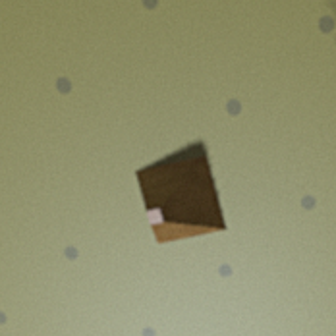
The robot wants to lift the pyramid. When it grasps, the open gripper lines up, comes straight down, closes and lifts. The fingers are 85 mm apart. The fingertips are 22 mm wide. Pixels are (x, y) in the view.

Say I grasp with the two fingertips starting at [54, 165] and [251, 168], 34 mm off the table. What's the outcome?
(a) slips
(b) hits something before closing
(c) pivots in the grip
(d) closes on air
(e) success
a
